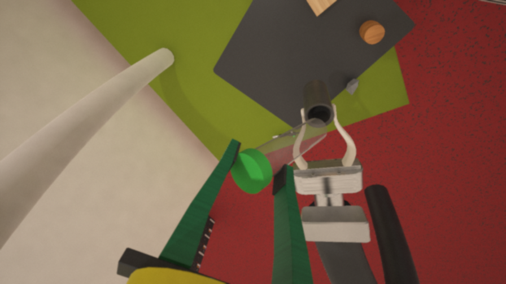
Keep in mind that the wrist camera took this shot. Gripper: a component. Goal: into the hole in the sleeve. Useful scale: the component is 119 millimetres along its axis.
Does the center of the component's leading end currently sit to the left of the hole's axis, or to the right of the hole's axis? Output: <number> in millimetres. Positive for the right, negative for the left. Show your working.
Tip at (316, 129), hole at (319, 116)
Gap along the axis ≈ 22.7 mm
Pushed straight in, it lands at (314, 118)
Its miss has a component of 5.0 px to the left
Scale that way ≈ 0.89 px/mm
Offset = 5.0 / 0.89 = 5.6 mm
Final answer: -5.6
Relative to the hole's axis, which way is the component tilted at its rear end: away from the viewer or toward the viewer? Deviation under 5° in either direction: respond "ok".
Toward
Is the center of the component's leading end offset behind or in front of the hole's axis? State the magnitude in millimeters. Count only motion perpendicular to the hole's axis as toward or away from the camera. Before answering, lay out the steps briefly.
Tip at (316, 129), hole at (319, 116)
Gap along the axis ≈ 22.7 mm
Pushed straight in, it lands at (314, 118)
Its miss has a component of 0.9 px away from the viewer
Scale that way ≈ 0.71 px/mm
Offset = 0.9 / 0.71 = 1.3 mm
Final answer: 1.3 mm behind
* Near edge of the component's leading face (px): (316, 119)
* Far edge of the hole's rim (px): (320, 125)
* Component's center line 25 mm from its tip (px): (305, 135)
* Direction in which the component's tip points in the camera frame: [0.64, -0.28, 0.72]
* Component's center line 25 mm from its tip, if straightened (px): (318, 143)
